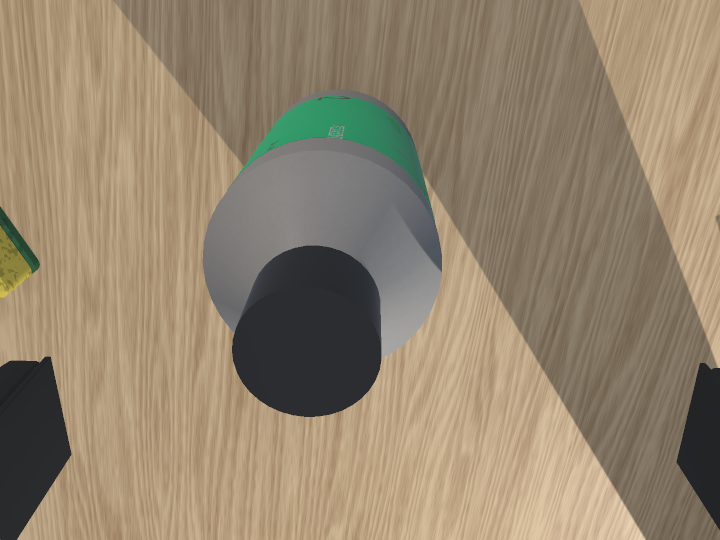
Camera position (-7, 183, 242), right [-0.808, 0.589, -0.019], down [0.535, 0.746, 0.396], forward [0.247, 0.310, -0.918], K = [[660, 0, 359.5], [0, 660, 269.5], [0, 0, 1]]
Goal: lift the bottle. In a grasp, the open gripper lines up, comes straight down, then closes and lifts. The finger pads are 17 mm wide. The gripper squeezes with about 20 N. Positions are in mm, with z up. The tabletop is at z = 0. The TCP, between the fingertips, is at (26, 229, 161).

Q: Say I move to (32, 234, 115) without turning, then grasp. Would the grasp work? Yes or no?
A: Yes
